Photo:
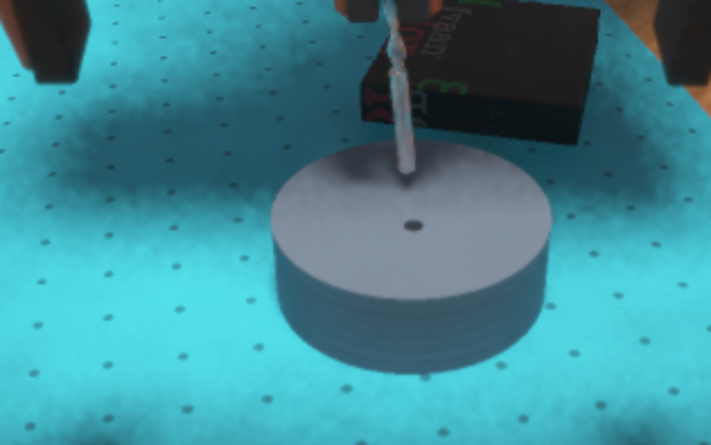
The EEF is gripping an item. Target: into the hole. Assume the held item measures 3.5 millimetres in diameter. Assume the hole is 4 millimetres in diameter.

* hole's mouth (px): (413, 225)
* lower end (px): (407, 169)
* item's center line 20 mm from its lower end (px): (399, 86)
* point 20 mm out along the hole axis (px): (413, 140)
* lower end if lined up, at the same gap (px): (413, 207)
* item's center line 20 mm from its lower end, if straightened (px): (407, 86)
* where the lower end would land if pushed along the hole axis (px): (407, 187)
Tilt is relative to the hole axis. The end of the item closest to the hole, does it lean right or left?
It leans right.
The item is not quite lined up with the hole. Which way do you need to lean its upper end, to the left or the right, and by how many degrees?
To the right, 4.4°
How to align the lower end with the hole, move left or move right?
right
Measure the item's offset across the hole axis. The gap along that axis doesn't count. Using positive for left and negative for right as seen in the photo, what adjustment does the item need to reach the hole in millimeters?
-1.3 mm
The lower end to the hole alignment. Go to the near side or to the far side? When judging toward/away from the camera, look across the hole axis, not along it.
near side
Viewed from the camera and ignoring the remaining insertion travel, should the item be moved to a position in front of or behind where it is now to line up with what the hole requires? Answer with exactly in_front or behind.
in_front
